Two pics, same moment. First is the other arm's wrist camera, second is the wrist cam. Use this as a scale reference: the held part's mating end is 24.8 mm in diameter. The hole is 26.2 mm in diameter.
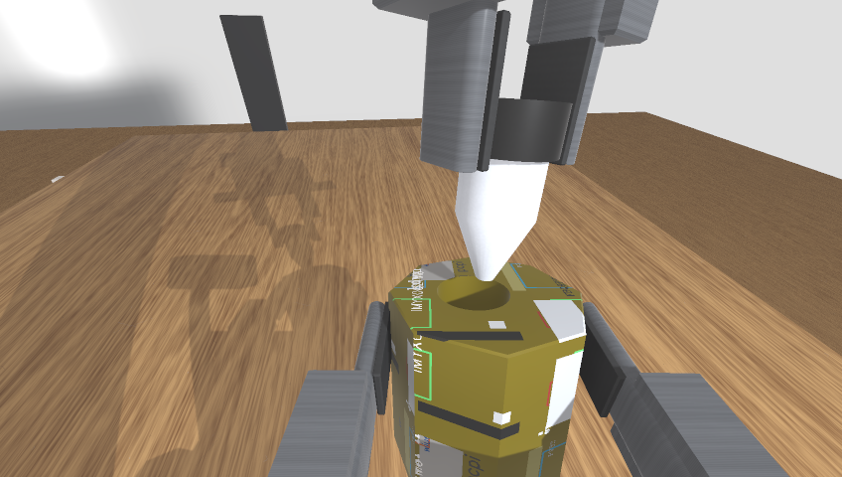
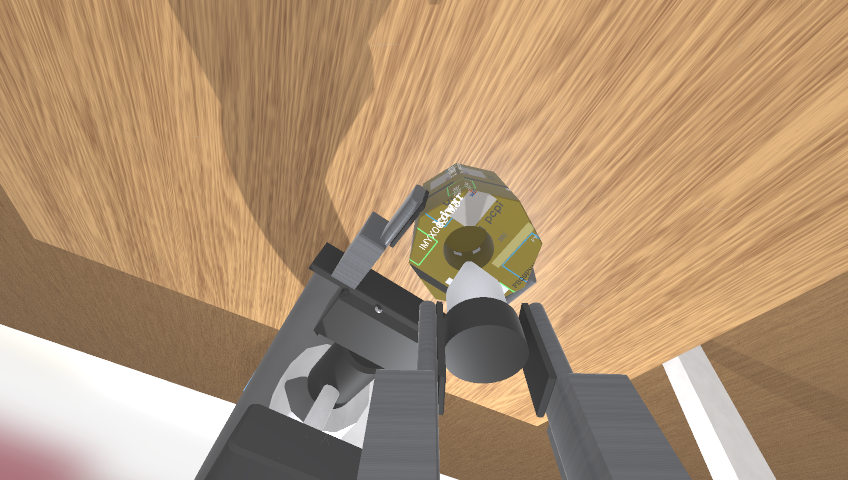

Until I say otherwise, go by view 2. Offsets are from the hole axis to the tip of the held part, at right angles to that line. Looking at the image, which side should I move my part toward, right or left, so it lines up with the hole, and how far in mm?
Right, 2 mm

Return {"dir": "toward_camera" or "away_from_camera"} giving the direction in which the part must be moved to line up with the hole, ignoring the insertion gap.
{"dir": "toward_camera"}

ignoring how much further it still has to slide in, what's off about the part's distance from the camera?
it's too far

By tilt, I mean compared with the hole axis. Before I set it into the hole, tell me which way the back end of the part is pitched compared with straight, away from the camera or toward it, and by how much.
Away from the camera by 6°

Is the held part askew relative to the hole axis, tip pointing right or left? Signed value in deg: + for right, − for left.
1
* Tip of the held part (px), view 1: (484, 276)
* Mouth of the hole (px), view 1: (473, 291)
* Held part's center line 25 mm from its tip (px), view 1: (496, 205)
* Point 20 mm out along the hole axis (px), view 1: (475, 238)
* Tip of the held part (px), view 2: (469, 266)
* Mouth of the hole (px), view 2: (468, 249)
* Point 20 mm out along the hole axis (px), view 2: (473, 268)
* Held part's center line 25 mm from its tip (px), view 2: (475, 299)
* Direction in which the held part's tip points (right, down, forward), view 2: [0.02, -0.50, 0.87]
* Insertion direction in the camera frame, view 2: [0.02, -0.40, 0.92]
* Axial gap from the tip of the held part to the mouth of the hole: 8 mm
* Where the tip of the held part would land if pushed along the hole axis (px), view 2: (467, 259)
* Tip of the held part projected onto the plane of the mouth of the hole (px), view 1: (483, 297)

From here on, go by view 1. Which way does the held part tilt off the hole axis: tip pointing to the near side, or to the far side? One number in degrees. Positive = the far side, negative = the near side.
4

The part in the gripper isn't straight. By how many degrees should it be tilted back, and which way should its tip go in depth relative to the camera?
4°, tip toward the camera
